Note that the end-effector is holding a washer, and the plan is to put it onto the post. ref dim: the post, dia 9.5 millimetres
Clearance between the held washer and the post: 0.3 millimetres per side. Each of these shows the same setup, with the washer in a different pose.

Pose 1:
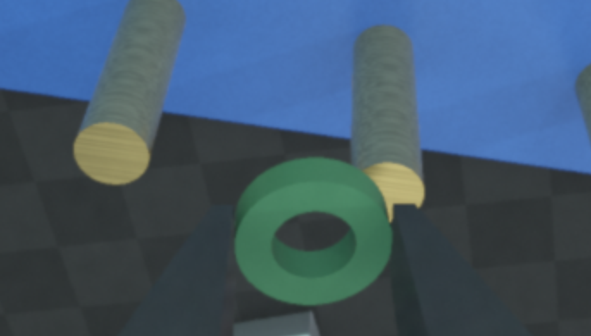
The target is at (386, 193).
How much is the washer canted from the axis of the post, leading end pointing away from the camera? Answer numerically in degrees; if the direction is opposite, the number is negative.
0
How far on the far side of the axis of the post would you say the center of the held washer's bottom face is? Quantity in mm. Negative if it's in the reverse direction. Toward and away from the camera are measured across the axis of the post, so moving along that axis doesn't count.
-2
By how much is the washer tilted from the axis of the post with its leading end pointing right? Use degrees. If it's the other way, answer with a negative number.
-6

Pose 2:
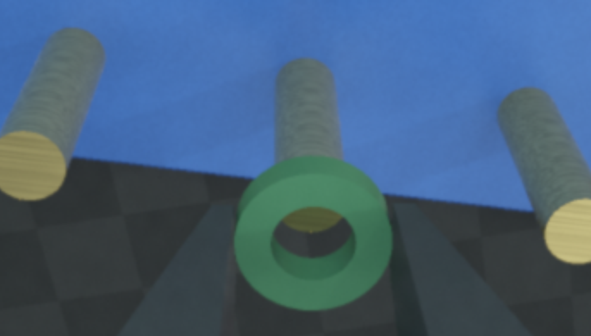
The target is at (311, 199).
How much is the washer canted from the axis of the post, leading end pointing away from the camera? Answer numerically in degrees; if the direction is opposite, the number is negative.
0
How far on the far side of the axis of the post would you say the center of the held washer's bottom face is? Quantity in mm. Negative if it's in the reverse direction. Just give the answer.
0
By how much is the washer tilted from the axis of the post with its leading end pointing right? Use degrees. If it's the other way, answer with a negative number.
0

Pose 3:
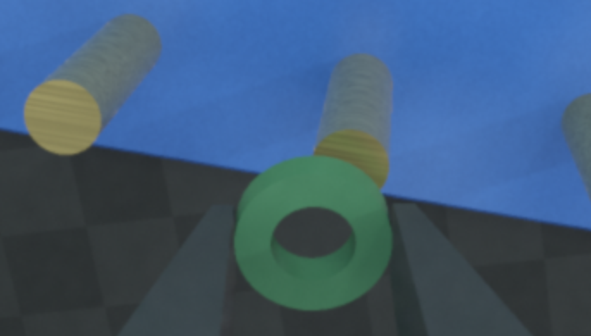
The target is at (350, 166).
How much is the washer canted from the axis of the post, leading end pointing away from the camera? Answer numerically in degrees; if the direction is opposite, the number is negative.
-6
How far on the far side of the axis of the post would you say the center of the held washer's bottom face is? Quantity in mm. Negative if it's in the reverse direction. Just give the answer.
7
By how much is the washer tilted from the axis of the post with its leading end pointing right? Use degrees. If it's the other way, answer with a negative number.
-7

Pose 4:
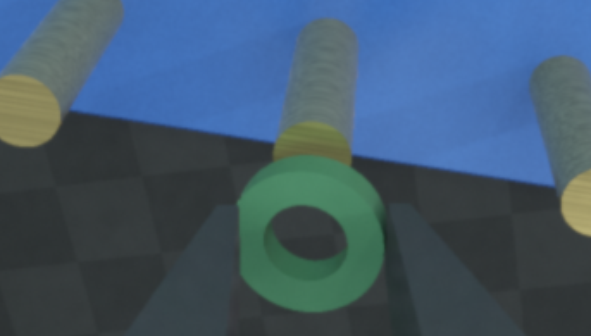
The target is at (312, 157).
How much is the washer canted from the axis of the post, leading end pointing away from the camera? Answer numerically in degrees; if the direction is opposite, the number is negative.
2
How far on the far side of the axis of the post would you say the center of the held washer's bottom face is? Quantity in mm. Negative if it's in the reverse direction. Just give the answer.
8
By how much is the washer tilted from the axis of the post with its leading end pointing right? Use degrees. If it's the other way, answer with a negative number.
6

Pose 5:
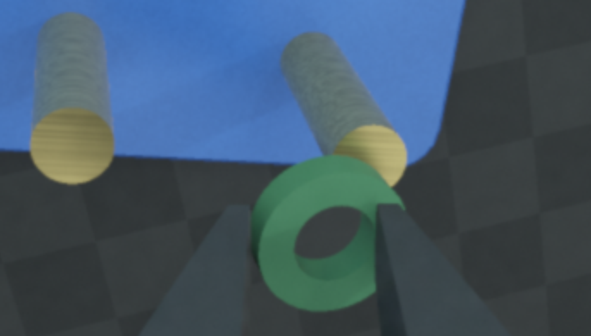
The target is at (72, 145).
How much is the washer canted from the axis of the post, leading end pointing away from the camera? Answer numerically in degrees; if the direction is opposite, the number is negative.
-3
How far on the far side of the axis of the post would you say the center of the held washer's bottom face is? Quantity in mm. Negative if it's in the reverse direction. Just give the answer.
17
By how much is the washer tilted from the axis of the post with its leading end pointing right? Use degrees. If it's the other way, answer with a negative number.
-6

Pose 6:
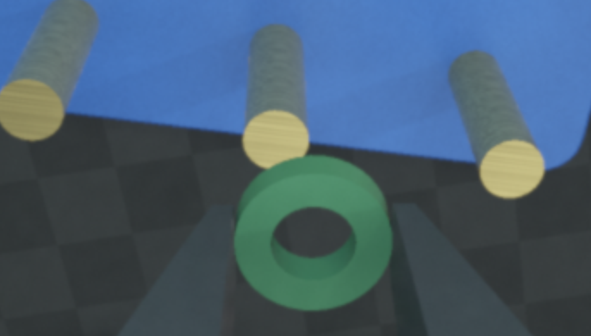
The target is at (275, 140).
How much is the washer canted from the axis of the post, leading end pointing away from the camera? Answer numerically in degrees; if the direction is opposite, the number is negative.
0
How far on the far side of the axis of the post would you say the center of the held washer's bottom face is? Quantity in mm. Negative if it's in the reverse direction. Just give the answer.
-3
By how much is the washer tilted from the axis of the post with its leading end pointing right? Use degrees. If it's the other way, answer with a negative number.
0

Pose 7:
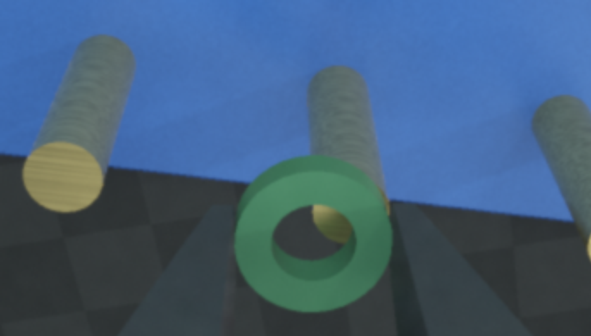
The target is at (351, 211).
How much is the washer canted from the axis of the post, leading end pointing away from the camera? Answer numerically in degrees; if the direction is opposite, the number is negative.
3
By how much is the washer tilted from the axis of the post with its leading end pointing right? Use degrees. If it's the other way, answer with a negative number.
-2
